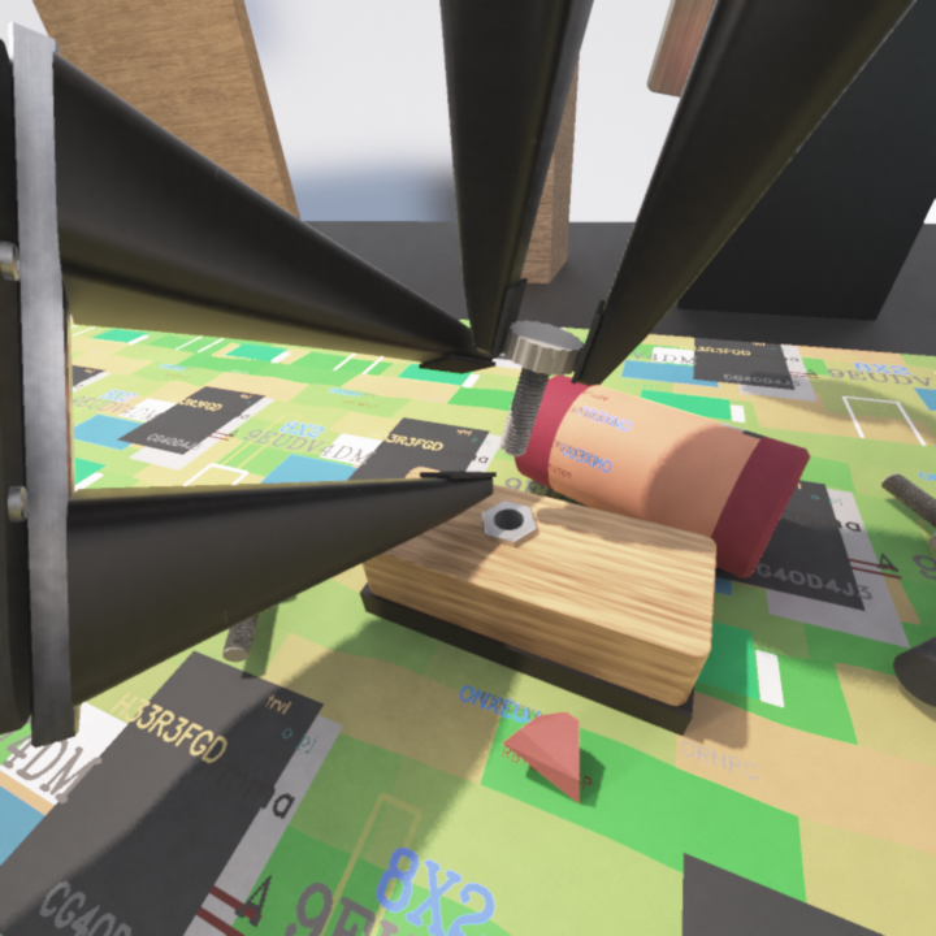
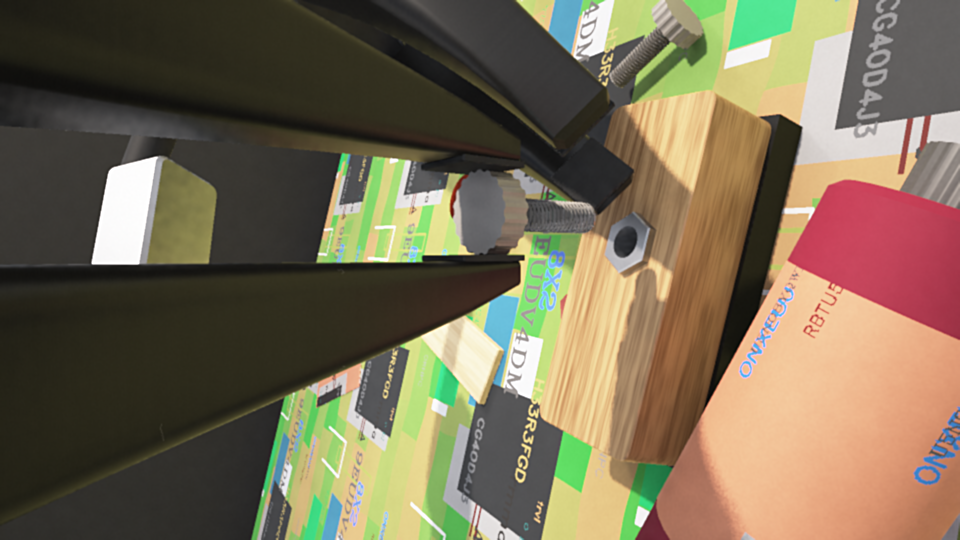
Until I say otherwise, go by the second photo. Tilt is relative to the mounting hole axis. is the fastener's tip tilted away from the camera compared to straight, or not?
yes
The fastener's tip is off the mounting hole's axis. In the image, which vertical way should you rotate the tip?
Down
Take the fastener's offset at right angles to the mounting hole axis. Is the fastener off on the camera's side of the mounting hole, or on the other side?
the camera's side
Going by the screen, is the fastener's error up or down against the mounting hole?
The error is up on the screen.
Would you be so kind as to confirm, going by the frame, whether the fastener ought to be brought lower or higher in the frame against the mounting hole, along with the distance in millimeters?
Lower, 2.5 mm
